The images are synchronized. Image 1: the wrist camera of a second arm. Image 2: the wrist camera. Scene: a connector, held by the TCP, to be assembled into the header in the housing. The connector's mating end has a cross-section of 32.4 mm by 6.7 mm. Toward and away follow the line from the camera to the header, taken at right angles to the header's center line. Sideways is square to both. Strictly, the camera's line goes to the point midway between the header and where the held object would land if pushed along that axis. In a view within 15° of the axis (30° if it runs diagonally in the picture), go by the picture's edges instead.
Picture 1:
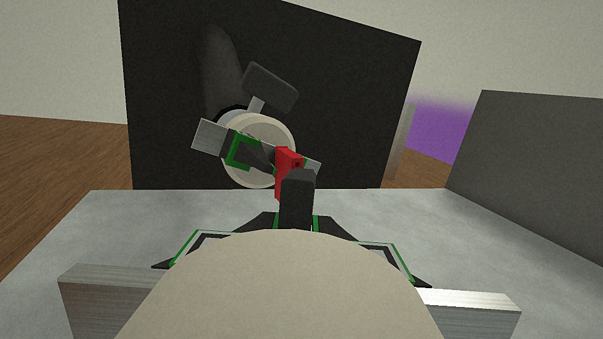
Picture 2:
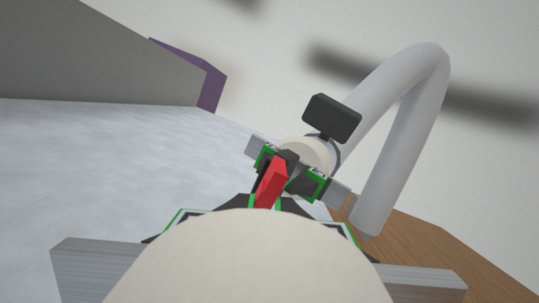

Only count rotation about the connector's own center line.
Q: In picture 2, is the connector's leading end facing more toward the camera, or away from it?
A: Away

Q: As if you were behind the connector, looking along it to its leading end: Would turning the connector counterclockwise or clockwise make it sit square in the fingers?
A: Counterclockwise
